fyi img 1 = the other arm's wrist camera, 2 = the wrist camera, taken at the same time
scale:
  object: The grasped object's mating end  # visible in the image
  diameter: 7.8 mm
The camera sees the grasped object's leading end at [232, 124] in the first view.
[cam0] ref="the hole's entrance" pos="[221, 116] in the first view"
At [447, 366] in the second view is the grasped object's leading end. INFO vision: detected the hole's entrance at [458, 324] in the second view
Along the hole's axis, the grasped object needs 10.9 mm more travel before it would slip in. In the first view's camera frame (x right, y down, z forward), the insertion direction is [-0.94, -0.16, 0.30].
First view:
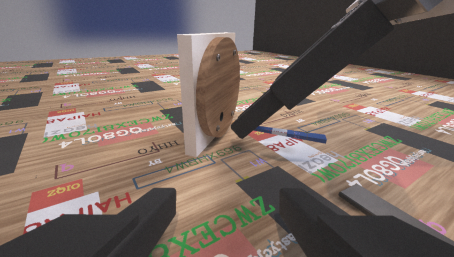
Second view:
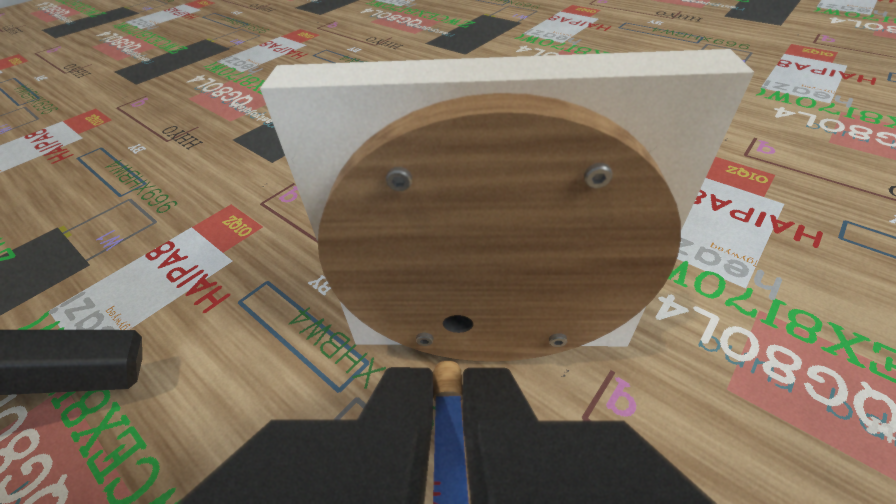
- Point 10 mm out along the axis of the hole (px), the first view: [232, 118]
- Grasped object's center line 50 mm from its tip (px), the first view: [291, 133]
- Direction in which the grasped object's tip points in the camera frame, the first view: [-0.96, -0.15, 0.24]
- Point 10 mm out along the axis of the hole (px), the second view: [457, 355]
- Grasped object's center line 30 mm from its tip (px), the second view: [450, 486]
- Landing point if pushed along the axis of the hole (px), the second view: [448, 333]
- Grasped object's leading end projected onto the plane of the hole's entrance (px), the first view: [220, 122]
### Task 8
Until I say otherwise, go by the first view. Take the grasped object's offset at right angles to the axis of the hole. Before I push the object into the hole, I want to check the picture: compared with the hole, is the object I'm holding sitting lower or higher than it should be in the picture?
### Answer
lower
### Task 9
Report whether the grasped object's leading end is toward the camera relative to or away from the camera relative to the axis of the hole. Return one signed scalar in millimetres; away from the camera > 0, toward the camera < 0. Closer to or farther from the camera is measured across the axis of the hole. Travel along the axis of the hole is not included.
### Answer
-0.8
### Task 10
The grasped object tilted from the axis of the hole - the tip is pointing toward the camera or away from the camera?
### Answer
Toward
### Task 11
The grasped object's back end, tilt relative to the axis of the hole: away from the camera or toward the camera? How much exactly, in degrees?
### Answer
Away, 4 degrees
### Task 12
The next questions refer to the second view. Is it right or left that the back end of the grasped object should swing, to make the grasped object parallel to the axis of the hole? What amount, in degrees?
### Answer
Left, 4 degrees
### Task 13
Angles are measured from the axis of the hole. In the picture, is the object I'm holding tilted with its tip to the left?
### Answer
Yes
